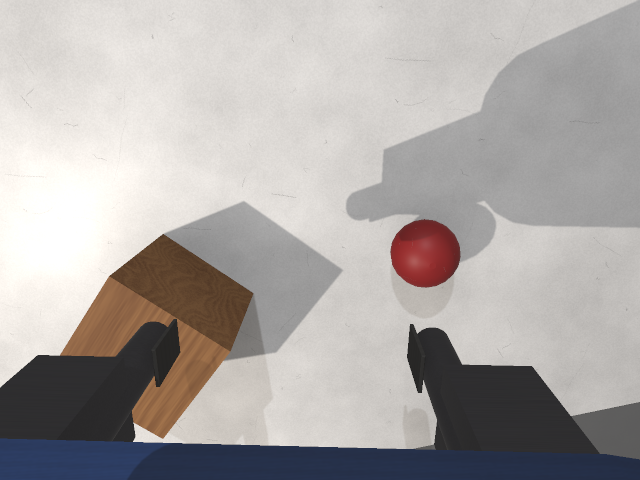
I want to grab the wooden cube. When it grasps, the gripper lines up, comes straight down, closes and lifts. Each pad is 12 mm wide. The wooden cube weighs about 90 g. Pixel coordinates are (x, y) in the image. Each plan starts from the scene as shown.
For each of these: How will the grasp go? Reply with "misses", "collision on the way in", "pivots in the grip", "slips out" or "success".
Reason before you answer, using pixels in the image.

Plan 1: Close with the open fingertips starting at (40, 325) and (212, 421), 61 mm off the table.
Way in: clear.
Between the pads: nothing. They close 8 mm short of it.
Answer: misses

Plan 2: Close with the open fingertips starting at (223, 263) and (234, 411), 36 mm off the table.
Way in: clear.
The fingers overlap it by 17 mm from their tips.
They meet a corner or a slope.
That's too steep for friction to hold.
Answer: slips out
